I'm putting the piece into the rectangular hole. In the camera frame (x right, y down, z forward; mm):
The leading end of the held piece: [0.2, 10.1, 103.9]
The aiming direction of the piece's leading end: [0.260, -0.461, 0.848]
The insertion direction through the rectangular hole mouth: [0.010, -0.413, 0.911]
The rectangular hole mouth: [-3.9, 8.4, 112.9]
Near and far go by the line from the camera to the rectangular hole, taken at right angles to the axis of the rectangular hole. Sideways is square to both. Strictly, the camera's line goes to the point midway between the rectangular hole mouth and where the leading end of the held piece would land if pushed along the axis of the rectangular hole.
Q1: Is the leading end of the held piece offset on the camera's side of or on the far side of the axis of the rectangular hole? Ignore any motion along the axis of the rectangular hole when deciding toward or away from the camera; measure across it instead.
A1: Camera's side
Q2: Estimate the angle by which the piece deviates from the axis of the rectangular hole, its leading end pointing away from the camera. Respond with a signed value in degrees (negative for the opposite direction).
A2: -5
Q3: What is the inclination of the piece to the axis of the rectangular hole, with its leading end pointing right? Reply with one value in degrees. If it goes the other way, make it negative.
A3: 14
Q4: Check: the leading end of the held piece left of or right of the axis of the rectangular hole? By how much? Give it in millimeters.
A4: Right, 4.1 mm
